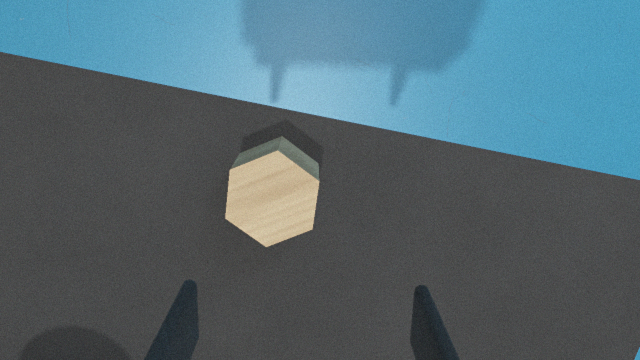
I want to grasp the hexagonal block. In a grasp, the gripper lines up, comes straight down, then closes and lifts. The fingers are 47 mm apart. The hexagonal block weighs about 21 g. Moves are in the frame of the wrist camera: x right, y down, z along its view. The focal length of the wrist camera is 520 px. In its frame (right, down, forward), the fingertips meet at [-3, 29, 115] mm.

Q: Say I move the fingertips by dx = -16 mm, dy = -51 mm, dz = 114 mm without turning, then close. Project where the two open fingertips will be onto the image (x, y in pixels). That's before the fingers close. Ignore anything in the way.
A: [222, 128] and [329, 131]

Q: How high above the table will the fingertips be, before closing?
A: 8 mm

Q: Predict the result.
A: A finger catches its edge, and pushes it aside.

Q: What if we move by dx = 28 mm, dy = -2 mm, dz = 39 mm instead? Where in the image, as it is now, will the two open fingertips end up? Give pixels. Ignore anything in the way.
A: [323, 270] and [481, 273]

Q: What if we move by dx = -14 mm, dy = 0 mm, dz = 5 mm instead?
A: [143, 303] and [347, 308]

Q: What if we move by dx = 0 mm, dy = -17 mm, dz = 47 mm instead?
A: [234, 216] and [384, 220]

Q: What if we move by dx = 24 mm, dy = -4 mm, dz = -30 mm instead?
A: [304, 328] and [591, 334]
